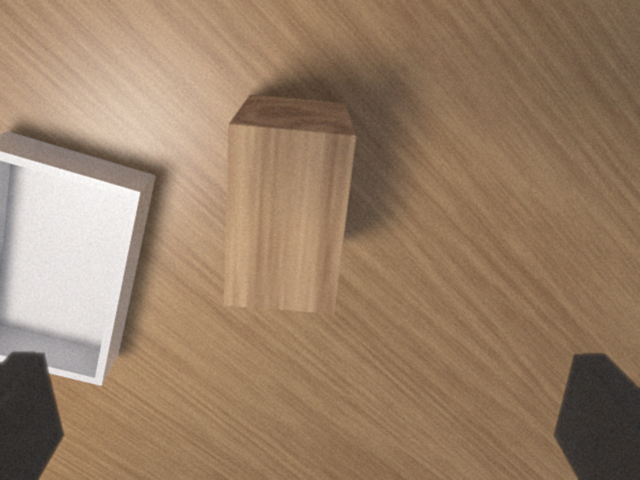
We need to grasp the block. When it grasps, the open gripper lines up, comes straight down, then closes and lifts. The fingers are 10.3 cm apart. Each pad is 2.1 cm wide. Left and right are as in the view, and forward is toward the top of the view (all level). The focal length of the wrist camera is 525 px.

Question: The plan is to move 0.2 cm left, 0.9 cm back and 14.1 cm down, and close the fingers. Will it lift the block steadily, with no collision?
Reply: Yes

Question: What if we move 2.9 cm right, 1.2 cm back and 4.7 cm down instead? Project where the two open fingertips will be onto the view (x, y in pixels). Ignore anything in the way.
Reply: [234, 318] and [583, 320]
